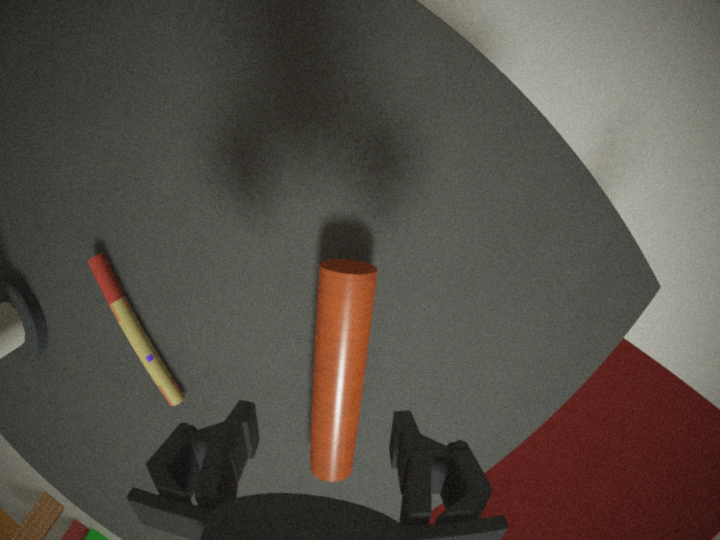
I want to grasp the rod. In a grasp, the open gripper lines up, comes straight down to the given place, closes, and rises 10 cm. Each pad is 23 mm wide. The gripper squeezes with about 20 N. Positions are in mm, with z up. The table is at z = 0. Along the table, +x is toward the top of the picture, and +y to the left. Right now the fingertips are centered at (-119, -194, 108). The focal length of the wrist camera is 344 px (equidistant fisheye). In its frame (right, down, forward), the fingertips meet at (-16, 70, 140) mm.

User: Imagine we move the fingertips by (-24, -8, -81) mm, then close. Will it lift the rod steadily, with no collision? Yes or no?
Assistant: No
